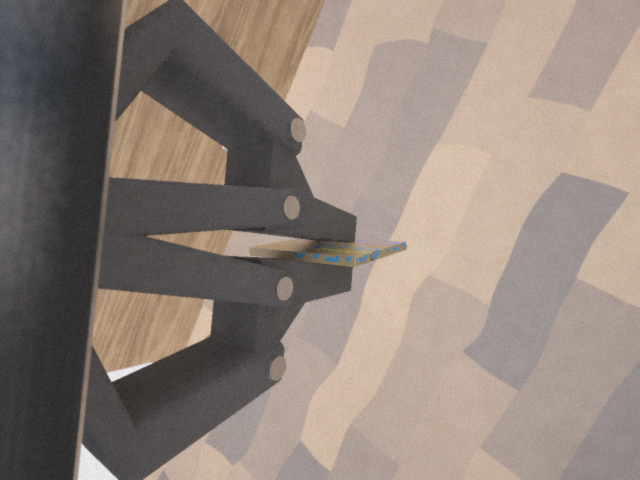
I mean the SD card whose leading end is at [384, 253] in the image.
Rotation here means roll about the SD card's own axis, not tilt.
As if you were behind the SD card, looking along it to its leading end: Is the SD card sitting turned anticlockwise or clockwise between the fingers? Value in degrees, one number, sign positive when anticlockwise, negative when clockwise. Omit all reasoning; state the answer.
-11
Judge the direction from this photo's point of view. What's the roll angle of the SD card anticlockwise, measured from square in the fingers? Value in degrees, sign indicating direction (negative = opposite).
11
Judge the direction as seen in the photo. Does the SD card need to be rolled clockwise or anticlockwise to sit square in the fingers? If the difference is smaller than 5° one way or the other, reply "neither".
Clockwise
